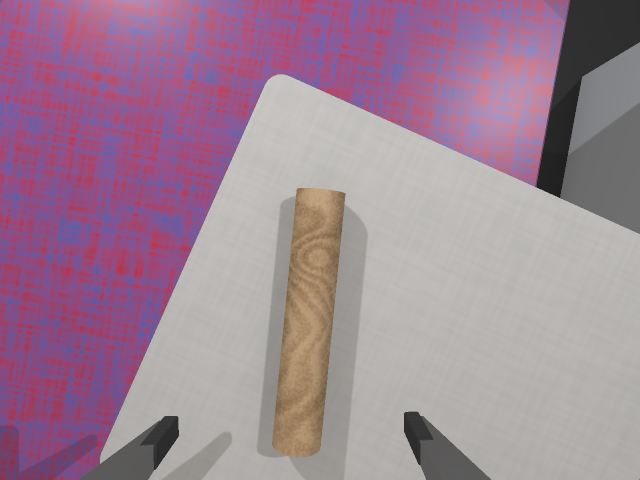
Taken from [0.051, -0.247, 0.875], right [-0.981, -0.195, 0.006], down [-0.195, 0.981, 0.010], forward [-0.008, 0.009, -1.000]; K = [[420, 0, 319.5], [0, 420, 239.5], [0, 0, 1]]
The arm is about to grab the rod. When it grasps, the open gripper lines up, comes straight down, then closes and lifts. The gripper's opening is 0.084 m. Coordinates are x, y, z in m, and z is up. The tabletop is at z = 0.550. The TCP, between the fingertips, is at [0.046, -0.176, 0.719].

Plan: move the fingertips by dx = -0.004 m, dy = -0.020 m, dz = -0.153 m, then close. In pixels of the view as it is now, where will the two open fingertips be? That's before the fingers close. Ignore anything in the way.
[258, 306] and [372, 304]

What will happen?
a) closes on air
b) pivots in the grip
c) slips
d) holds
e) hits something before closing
d
